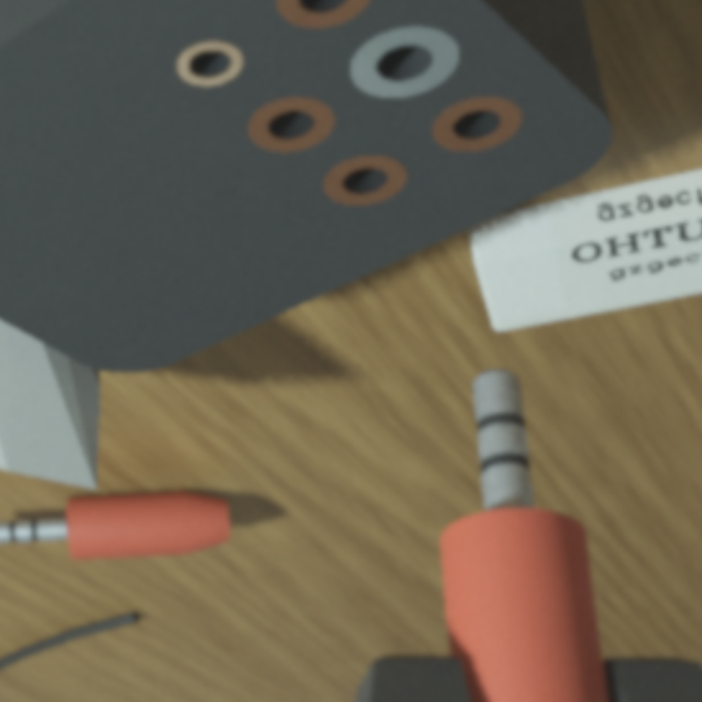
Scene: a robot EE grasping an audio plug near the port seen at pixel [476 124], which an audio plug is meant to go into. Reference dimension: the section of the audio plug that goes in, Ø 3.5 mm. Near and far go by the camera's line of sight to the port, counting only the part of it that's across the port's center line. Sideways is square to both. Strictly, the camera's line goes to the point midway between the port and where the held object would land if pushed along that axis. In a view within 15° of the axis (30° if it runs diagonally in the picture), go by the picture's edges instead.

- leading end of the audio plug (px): (496, 376)
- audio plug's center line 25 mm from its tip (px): (527, 677)
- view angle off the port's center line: 53 deg
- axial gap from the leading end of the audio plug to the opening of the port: 29.3 mm
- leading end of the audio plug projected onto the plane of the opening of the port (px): (447, 89)
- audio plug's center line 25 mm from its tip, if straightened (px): (547, 678)

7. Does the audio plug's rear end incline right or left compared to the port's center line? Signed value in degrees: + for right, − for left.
-3

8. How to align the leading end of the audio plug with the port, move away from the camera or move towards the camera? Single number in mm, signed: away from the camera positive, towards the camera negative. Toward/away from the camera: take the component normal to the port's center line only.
5.8
